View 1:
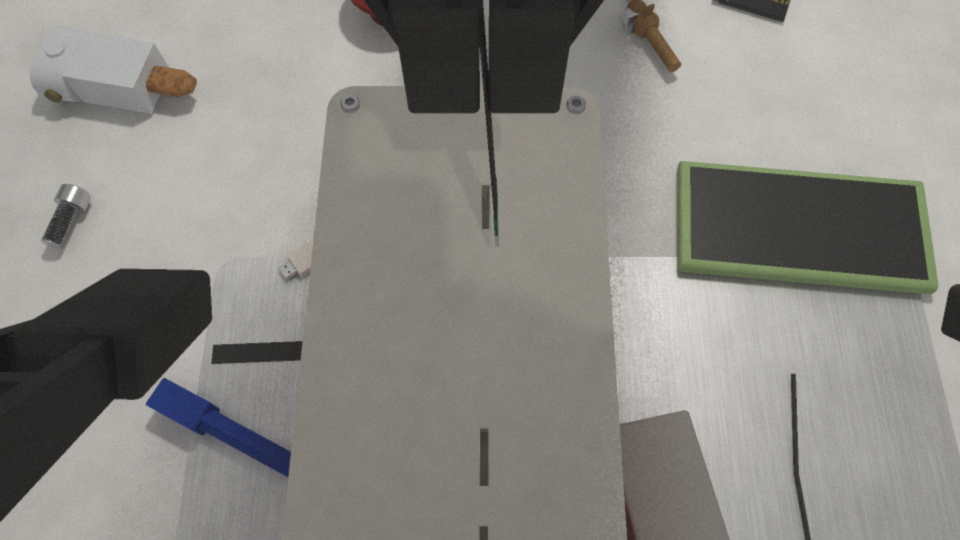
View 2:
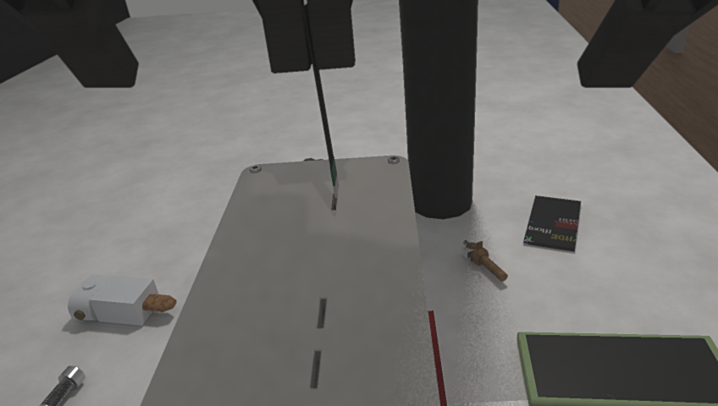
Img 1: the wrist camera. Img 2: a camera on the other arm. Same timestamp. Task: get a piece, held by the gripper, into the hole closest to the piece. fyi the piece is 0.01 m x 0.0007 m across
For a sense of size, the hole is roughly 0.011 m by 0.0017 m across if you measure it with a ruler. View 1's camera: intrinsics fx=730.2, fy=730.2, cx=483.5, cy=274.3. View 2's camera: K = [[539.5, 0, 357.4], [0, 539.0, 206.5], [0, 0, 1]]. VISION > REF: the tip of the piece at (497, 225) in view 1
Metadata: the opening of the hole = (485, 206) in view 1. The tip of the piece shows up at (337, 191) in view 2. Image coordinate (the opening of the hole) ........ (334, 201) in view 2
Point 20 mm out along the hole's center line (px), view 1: (485, 158)
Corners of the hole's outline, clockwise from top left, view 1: (482, 184), (489, 184), (489, 228), (481, 228)
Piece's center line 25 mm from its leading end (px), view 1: (491, 149)
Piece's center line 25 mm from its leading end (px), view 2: (324, 115)
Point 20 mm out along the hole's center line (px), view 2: (327, 147)
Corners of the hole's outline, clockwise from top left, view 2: (332, 193), (337, 192), (335, 209), (330, 209)
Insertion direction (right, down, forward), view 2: [0.08, 0.85, 0.52]
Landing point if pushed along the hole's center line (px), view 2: (339, 215)
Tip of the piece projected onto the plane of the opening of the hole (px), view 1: (496, 243)
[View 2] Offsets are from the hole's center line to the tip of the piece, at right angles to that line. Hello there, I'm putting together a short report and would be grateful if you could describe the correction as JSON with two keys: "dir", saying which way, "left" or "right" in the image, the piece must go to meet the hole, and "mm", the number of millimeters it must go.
{"dir": "left", "mm": 1}
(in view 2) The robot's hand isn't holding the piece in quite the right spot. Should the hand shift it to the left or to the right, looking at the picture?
It should shift it to the left.
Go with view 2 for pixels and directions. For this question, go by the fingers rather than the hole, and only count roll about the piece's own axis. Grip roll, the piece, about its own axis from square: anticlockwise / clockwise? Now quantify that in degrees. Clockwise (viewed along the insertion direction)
0 deg
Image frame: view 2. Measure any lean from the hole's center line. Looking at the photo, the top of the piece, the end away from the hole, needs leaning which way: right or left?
right
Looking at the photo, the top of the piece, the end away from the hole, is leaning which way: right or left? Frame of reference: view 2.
left
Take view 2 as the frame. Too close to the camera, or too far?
Too close.
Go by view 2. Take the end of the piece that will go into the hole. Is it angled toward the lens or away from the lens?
Toward the lens
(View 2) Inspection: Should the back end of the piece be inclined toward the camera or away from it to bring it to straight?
The back end should be inclined 6° toward the camera.
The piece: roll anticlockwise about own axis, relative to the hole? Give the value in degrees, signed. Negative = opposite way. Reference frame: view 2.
0
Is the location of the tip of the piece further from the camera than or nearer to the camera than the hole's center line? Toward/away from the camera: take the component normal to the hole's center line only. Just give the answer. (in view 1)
Nearer
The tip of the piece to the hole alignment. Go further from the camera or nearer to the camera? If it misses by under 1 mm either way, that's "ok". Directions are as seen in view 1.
Further
